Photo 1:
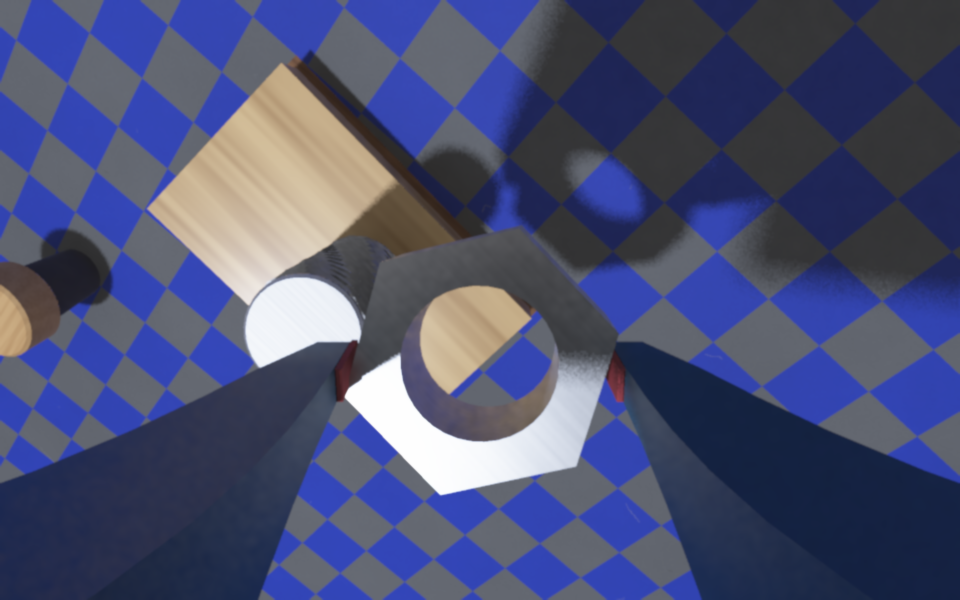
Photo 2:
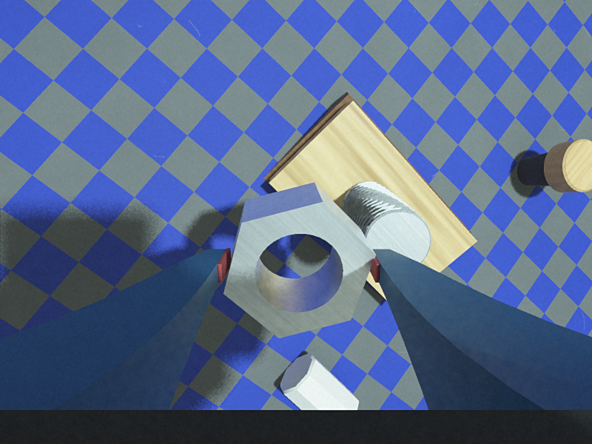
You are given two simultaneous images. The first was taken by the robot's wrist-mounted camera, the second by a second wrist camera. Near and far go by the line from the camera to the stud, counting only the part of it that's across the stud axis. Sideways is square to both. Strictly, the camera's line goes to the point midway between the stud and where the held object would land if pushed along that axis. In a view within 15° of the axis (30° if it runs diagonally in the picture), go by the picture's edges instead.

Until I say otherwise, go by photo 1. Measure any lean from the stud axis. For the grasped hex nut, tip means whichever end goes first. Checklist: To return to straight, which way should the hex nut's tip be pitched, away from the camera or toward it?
The tip should be pitched 2.9° toward the camera.
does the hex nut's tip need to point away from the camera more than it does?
no
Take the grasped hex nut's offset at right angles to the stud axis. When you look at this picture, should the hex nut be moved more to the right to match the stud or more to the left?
left
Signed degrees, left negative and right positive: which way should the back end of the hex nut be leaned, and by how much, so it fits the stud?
+5.0°
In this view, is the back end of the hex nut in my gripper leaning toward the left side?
Yes
